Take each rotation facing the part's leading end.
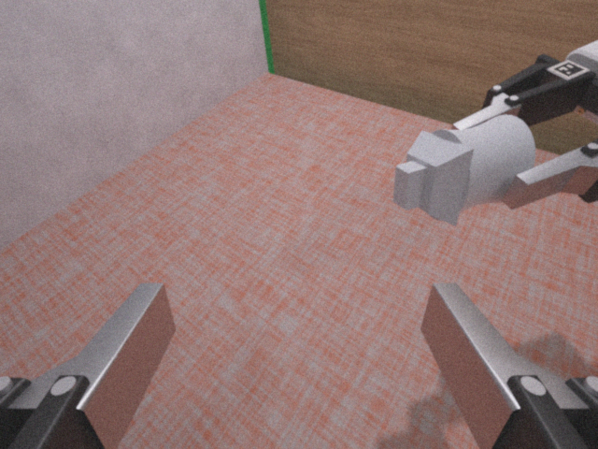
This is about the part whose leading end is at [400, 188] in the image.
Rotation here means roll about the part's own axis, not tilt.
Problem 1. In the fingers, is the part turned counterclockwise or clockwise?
Counterclockwise
